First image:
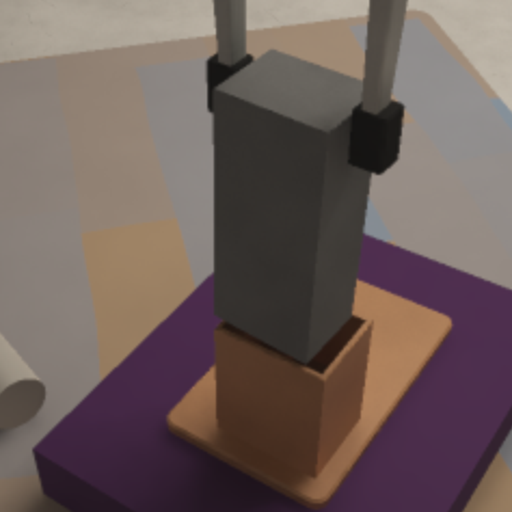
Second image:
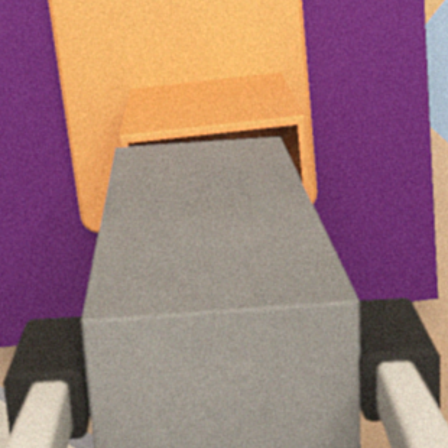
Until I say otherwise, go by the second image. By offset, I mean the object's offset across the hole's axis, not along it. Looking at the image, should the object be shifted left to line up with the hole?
No
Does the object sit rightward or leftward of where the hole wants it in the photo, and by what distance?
Leftward, 3.6 mm
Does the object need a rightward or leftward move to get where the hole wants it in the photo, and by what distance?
Rightward, 3.6 mm
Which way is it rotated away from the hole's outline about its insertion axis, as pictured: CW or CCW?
CW
